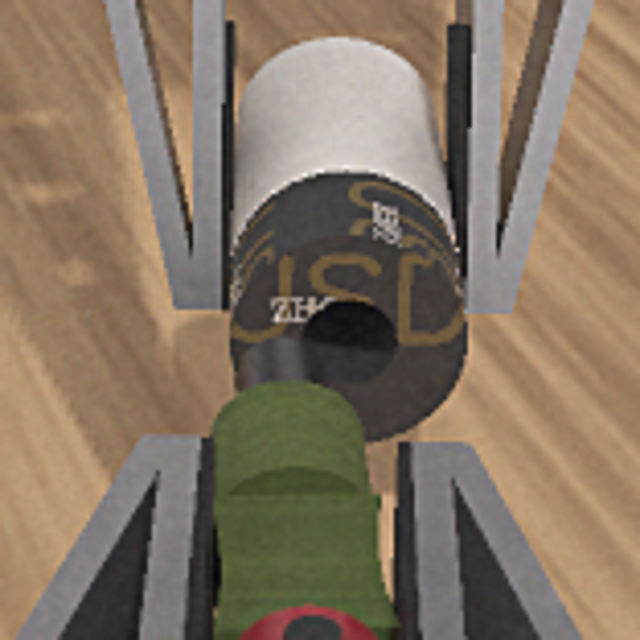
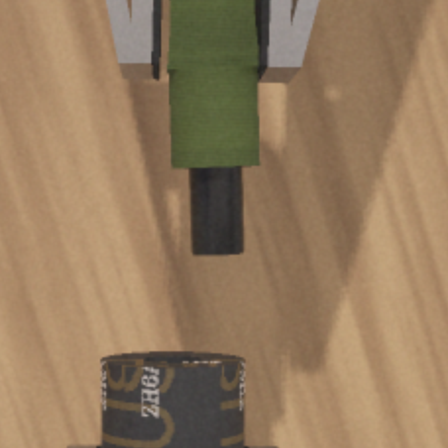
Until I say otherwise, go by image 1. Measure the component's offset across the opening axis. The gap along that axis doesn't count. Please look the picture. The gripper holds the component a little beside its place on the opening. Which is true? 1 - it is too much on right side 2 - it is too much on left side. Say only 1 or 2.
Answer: 2
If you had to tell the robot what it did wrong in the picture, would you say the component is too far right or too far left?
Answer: I'd say it's too far left.
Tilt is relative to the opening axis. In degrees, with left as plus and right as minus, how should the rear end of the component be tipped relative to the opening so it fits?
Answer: +2.1°
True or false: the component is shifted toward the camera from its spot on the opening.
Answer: True
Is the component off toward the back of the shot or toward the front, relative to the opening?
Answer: Toward the front
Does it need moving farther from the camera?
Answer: Yes.
